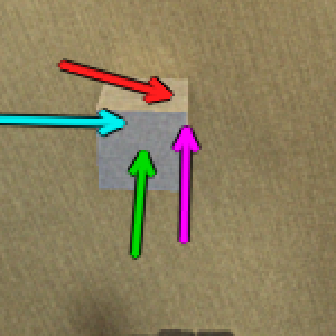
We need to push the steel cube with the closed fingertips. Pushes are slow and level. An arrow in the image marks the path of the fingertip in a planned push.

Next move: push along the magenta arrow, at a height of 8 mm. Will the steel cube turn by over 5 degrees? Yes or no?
Yes
